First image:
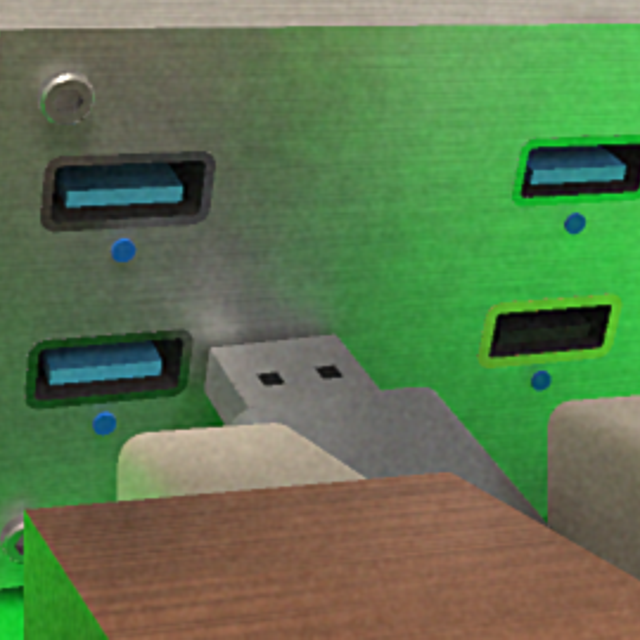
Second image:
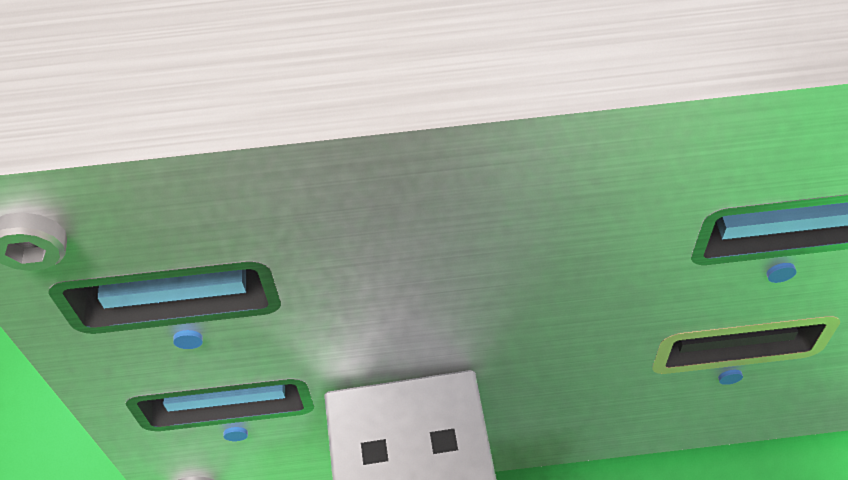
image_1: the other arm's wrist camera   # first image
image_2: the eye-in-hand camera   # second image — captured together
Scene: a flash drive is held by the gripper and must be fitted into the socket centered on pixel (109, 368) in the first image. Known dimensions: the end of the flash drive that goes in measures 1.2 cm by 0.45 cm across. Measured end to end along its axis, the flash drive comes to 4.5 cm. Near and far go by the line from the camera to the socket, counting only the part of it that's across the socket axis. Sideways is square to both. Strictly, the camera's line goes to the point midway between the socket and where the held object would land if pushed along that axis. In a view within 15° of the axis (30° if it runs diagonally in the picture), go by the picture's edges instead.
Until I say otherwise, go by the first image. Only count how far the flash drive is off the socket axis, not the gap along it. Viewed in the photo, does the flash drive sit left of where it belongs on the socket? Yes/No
No
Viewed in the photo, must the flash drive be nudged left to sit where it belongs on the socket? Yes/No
Yes
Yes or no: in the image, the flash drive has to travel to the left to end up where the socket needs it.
Yes
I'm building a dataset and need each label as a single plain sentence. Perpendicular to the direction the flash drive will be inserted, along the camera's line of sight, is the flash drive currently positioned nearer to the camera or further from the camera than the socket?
It is positioned further from the camera.
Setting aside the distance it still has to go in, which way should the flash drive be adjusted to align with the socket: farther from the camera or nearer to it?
Nearer
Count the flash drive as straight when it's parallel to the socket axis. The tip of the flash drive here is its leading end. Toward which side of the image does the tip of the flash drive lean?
Left
